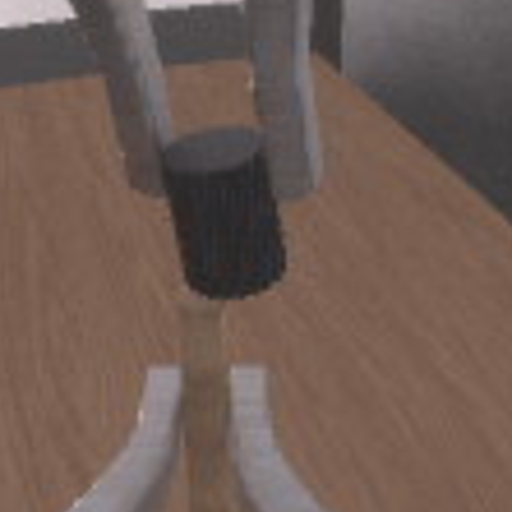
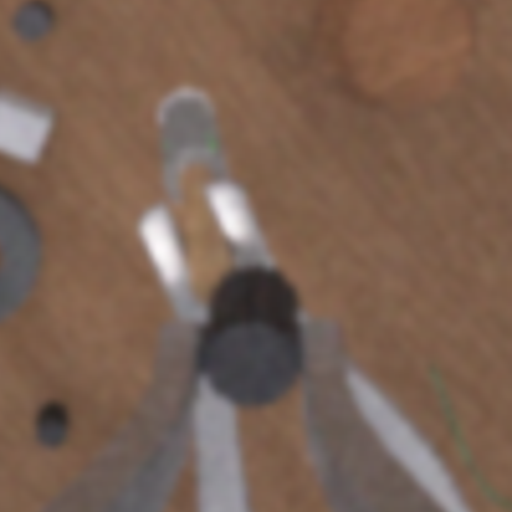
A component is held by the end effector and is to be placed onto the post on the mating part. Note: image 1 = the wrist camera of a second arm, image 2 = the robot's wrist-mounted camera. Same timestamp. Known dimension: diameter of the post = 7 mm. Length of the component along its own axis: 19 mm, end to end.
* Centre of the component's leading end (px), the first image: (236, 272)
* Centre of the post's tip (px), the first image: (199, 295)
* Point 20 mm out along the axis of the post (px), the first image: (193, 168)
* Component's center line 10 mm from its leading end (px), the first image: (224, 209)
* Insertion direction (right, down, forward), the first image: [0.02, 0.84, 0.55]
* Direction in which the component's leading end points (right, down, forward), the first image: [0.15, 0.81, 0.57]
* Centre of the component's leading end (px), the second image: (254, 303)
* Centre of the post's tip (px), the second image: (212, 286)
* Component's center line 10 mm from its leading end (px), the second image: (252, 335)
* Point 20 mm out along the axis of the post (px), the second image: (220, 338)
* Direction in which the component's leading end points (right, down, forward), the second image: [0.02, -0.47, 0.88]
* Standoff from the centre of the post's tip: 5.6 mm
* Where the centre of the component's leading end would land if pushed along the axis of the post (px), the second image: (251, 290)
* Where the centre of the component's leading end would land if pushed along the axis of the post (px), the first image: (237, 306)
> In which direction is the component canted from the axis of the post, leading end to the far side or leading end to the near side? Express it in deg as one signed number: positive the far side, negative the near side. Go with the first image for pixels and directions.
2
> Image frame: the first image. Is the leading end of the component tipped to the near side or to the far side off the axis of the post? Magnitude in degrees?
2 deg to the far side
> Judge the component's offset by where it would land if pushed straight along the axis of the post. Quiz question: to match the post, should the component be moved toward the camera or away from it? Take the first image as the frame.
Away from it
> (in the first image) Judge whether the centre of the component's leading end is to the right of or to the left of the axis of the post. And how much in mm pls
5.3 mm right
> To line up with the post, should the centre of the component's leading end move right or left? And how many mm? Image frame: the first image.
5.3 mm left
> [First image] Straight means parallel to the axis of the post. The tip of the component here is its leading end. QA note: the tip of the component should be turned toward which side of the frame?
Left
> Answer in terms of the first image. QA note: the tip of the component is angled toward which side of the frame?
Right
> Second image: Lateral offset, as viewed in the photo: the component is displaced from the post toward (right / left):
Right
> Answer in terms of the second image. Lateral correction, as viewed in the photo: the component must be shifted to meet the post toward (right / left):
Left
